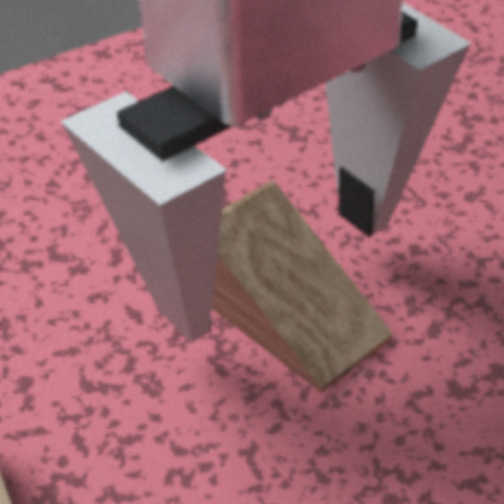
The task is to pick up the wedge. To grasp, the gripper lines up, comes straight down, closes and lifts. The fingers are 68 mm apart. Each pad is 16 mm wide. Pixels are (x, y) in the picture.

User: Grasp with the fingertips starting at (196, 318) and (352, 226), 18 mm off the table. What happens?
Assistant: It's held firmly, and lifts cleanly.
